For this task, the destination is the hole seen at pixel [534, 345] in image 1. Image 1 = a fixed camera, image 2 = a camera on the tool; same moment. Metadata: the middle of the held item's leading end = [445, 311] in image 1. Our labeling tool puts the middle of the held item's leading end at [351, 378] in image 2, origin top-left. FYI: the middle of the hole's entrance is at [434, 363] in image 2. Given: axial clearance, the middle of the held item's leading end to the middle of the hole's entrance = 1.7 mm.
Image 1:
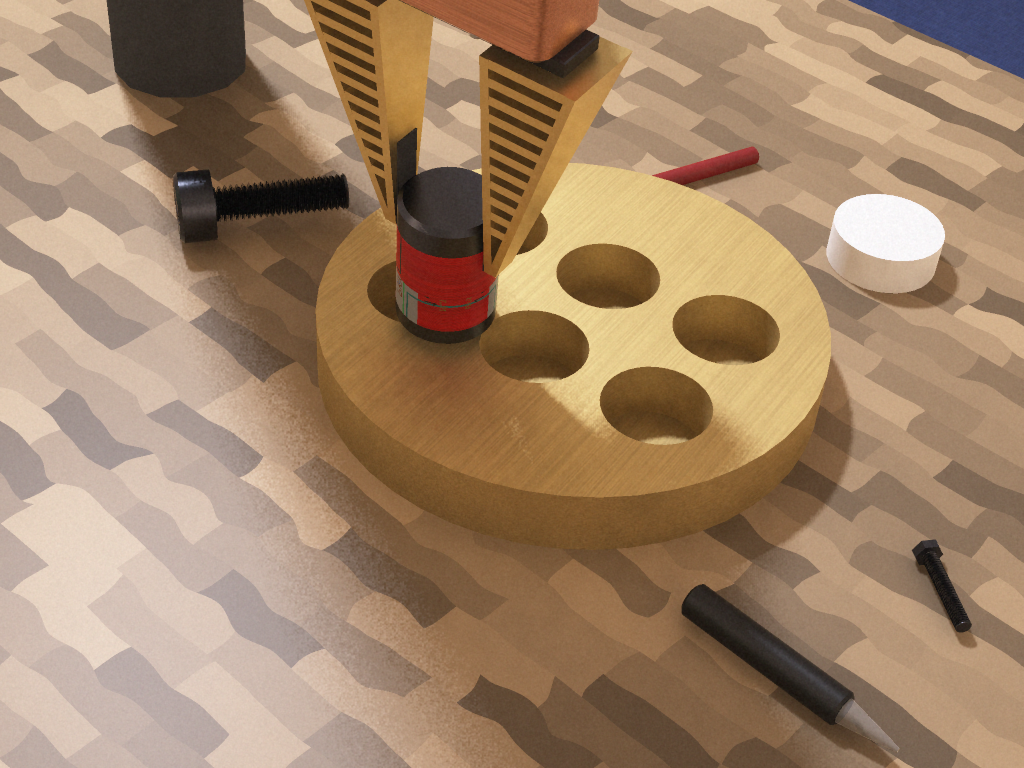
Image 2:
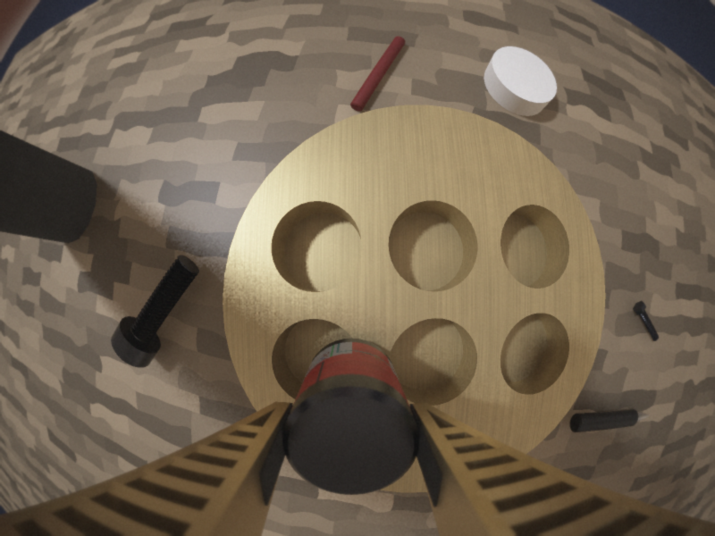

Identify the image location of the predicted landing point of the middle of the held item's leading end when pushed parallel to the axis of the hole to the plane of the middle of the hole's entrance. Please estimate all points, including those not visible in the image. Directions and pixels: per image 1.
[445, 314]
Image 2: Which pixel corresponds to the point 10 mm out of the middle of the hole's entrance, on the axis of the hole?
[438, 369]
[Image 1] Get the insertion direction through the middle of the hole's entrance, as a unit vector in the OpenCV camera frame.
[-0.05, 0.74, 0.67]
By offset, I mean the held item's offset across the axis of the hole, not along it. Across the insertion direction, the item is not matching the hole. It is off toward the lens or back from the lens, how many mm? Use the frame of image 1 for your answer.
Back from the lens, 15 mm.
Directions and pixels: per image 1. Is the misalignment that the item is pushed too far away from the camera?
Yes
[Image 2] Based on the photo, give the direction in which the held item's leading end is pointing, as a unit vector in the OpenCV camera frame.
[-0.01, 0.01, 1.00]
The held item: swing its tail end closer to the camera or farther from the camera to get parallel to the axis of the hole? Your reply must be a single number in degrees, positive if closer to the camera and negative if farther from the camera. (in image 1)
-5
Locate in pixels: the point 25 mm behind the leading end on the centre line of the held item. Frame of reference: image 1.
[447, 264]
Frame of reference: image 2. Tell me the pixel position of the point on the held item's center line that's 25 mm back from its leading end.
[351, 401]
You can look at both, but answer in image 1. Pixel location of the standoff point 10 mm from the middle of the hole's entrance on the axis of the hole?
[536, 325]
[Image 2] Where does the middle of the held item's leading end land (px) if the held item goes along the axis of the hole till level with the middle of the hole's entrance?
[351, 377]
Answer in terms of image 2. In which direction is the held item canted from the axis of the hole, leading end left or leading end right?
Left
